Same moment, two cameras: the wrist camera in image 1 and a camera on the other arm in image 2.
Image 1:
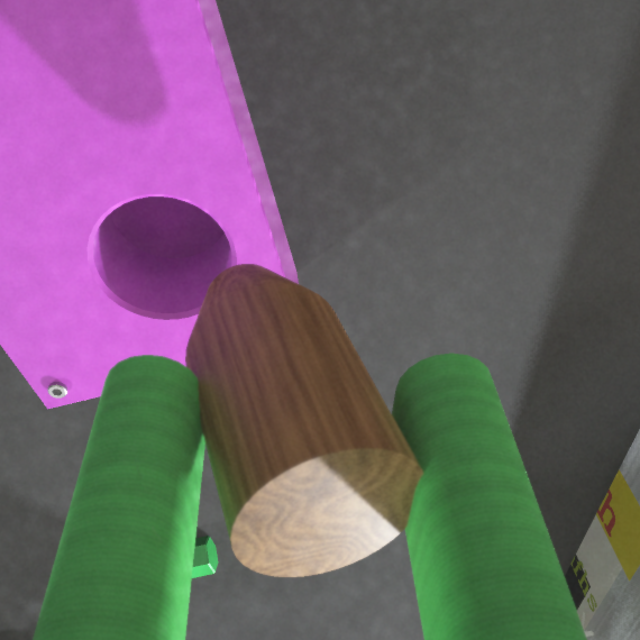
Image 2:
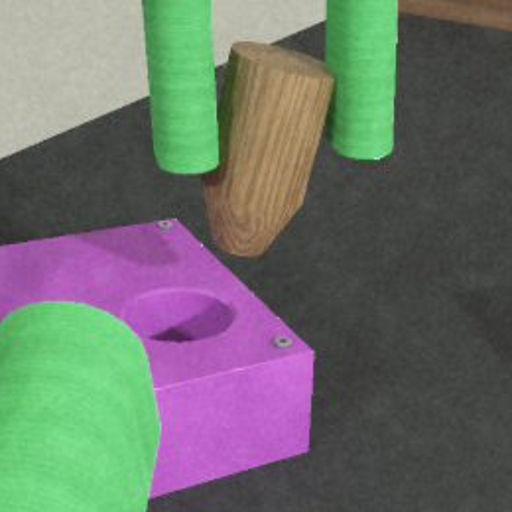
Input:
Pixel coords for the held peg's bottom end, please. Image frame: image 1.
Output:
(242, 295)

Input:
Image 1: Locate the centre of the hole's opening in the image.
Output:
(163, 261)

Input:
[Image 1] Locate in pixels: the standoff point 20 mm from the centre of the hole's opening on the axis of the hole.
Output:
(154, 326)

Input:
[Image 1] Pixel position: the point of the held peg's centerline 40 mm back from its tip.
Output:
(313, 473)

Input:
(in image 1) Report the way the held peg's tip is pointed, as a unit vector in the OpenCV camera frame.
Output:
[-0.27, -0.65, 0.71]

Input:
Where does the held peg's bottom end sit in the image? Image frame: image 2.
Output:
(238, 245)

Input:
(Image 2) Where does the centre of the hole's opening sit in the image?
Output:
(179, 313)

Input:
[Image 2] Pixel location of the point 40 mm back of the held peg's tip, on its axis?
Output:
(277, 89)

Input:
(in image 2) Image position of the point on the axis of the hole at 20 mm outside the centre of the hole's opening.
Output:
(178, 239)

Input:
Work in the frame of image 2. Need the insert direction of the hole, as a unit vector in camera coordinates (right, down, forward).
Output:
[-0.08, 0.88, 0.48]

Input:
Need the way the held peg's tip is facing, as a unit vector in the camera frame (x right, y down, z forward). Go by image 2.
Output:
[-0.28, 0.87, 0.41]

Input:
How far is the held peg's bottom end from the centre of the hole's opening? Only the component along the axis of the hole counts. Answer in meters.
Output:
0.016 m

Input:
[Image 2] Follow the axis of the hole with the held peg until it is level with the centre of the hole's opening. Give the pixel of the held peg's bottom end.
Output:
(237, 302)

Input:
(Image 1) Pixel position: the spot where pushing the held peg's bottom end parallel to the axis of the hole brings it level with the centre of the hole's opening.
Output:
(241, 245)

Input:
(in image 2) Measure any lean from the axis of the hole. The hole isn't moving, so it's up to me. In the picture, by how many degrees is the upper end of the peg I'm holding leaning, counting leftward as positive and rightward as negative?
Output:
-12°

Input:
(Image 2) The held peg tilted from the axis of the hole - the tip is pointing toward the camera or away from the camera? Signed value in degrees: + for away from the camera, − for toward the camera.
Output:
-2

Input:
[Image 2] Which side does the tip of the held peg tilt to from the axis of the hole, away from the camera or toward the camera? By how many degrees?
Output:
toward, 2°

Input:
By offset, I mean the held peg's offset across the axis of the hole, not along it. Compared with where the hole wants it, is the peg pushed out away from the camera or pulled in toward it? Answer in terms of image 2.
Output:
Pushed out

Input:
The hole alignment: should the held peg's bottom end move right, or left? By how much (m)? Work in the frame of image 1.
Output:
left, 0.015 m

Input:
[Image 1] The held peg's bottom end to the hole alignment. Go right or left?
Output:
left
